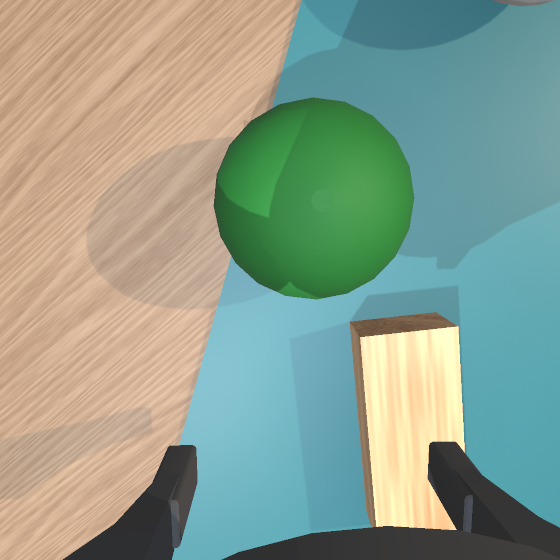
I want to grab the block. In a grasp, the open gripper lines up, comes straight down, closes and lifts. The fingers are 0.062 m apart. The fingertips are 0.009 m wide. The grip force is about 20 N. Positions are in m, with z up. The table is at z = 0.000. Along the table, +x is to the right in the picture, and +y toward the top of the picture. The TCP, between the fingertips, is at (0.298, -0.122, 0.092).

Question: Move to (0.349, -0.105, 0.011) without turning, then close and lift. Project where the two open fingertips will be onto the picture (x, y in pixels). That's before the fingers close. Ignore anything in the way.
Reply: (341, 325) and (481, 324)

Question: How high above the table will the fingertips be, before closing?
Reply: 0.011 m

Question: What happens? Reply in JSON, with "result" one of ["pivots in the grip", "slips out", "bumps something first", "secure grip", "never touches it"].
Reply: {"result": "secure grip"}

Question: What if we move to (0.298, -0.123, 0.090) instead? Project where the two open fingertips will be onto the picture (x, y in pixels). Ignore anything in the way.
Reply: (198, 463) and (424, 460)

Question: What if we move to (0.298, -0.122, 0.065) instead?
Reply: (210, 418) and (400, 416)
